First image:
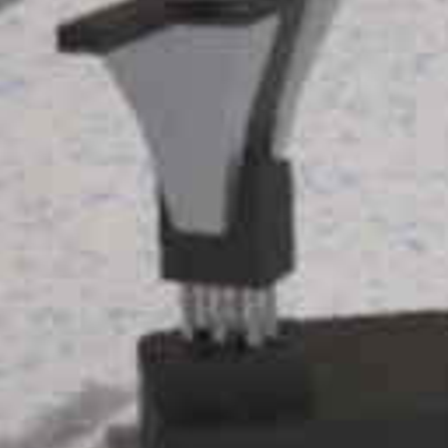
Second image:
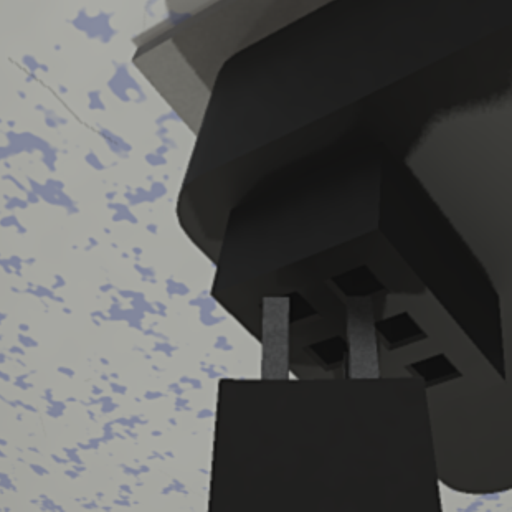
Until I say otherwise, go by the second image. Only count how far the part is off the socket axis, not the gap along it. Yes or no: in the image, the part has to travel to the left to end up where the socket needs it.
No
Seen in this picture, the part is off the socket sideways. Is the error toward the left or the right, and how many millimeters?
Toward the left, 5 mm
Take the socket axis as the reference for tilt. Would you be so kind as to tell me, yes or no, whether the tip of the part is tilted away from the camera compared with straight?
Yes
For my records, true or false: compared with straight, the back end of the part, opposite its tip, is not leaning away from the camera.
True
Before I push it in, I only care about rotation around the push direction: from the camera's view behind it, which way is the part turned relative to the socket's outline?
Clockwise
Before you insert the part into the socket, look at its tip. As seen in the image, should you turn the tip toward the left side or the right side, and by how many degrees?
The right side, 6 degrees
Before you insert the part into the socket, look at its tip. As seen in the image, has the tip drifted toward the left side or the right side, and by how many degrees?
The left side, 6 degrees
